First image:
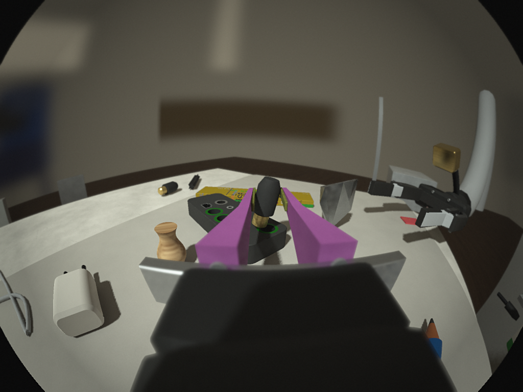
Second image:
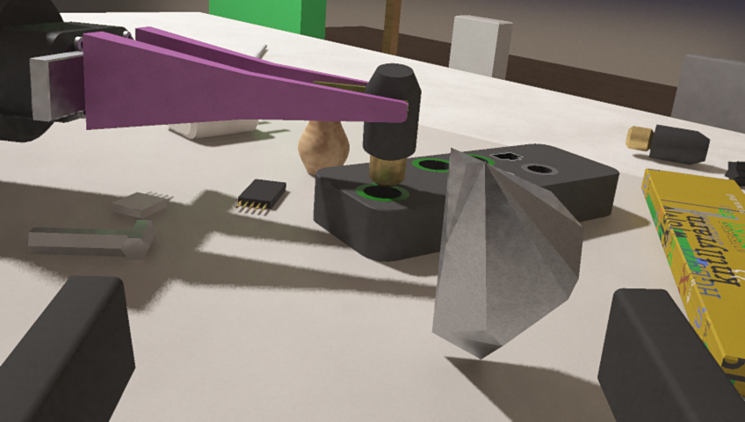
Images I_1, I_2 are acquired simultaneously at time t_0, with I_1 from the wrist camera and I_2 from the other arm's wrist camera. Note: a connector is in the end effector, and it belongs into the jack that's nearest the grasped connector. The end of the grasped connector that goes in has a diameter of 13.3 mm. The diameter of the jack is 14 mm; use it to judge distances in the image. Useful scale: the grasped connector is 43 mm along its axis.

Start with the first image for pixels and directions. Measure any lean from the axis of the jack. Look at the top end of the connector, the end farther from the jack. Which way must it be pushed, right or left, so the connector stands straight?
Left

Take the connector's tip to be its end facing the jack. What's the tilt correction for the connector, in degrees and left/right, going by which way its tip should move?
12° right

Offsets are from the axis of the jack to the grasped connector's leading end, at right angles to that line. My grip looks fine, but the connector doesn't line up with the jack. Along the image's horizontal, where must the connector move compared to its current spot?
To the right of it.

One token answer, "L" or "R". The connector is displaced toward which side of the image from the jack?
L
